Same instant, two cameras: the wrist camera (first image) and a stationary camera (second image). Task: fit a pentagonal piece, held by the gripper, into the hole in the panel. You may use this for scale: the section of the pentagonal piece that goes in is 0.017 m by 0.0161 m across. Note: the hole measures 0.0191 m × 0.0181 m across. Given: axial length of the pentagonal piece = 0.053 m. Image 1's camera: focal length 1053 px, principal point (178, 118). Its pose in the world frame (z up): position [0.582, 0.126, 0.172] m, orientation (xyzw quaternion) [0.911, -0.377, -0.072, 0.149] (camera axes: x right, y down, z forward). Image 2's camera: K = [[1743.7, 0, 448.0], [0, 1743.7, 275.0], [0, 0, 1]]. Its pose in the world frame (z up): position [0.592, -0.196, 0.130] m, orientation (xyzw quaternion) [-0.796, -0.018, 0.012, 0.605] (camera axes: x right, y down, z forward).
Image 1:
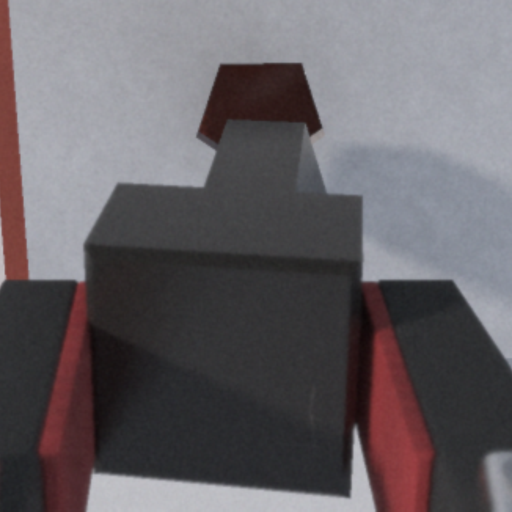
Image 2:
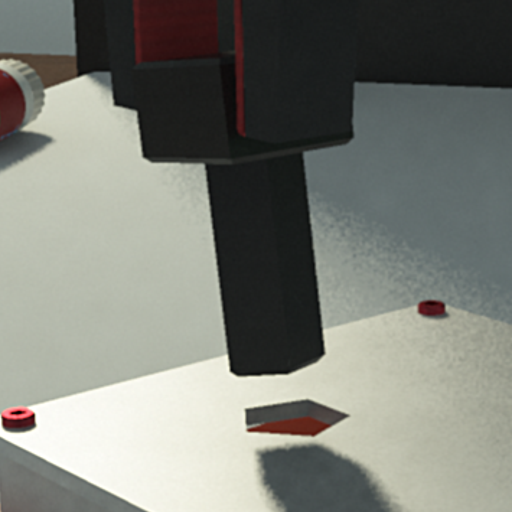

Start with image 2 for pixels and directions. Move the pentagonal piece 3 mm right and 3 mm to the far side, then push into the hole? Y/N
No. Swing the pentagonal piece's rear end 5 degrees right and 6 degrees to the near side, pivoting on its tip. Then make that move, and guide it straight in.
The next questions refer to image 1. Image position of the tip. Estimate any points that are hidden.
(266, 167)
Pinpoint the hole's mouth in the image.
(260, 116)
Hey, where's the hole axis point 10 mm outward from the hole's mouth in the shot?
(264, 140)
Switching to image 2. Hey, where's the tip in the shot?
(273, 367)
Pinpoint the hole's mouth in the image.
(292, 418)
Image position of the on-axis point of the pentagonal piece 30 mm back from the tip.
(253, 191)
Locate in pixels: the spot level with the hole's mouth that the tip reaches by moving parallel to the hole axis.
(275, 423)
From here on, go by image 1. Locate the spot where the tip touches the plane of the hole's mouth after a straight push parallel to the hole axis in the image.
(261, 142)
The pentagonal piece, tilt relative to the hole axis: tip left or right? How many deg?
right, 8 degrees
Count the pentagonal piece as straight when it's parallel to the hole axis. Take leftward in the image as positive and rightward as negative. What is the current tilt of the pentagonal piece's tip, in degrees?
-8°
